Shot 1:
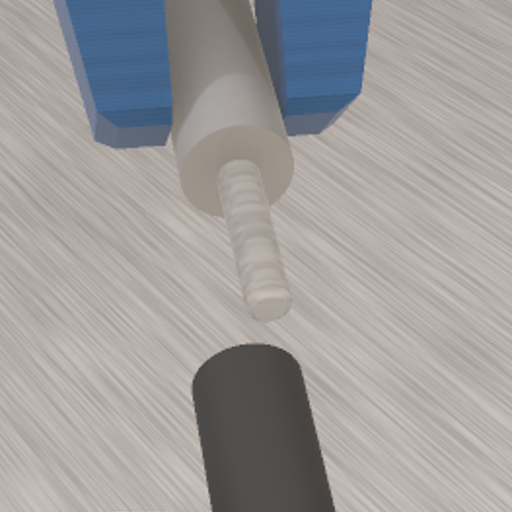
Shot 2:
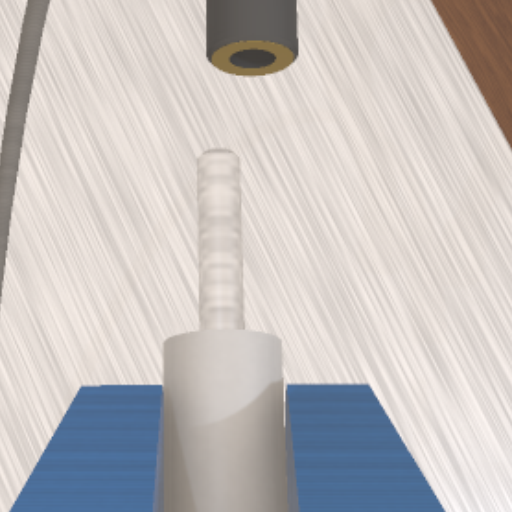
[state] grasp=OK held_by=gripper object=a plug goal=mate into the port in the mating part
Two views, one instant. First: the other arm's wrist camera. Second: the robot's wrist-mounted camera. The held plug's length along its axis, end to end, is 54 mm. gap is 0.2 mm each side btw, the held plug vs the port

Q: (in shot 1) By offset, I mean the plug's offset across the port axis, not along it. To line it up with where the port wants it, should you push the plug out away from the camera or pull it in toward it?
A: Pull in
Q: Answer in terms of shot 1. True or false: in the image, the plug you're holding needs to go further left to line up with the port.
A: True
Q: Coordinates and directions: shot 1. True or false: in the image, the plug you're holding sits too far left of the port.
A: False
